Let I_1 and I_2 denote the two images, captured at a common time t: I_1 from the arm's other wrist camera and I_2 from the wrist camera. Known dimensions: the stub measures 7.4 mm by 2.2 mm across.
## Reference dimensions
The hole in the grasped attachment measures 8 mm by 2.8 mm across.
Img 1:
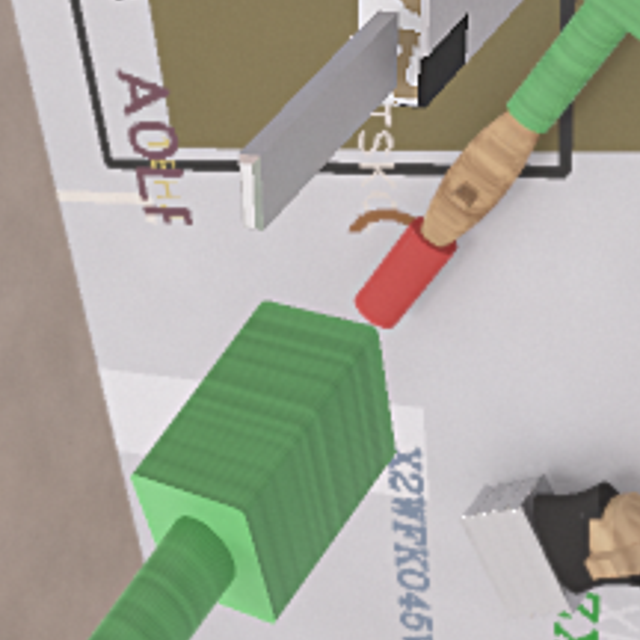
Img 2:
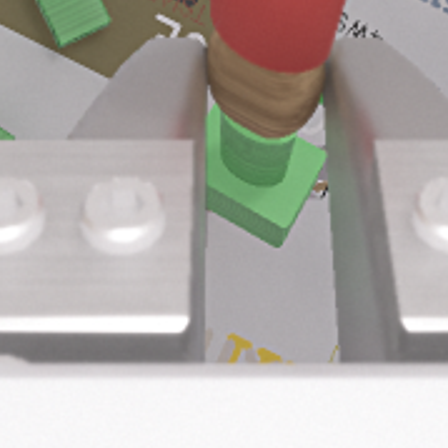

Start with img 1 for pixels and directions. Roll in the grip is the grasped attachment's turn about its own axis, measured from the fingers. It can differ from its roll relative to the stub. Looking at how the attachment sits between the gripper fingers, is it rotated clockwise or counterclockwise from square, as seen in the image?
Clockwise
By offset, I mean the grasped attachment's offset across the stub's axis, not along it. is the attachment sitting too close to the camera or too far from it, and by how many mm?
too far from the camera, 2.4 mm
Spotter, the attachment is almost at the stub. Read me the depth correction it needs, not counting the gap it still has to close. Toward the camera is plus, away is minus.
+2.4 mm
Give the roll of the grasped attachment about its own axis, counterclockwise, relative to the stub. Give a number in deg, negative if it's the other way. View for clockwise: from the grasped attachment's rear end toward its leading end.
0.5
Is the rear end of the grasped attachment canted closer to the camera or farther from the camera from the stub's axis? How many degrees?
Farther, 13.4°
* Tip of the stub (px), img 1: (248, 196)
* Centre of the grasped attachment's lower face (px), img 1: (331, 377)
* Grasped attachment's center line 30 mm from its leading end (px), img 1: (151, 624)
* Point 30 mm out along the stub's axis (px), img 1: (71, 383)
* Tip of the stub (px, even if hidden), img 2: (343, 163)
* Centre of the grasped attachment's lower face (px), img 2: (249, 187)
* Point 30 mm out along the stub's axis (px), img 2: (398, 161)
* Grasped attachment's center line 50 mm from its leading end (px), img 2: (259, 110)
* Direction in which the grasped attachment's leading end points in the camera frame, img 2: [0.00, 0.34, 0.94]
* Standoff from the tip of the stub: 0.0072 m
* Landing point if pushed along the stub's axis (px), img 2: (241, 187)
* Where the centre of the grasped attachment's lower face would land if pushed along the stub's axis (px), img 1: (367, 334)
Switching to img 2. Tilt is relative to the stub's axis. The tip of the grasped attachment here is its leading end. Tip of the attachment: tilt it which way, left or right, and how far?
8.9° to the left
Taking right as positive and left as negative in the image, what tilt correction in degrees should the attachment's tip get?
-8.9°
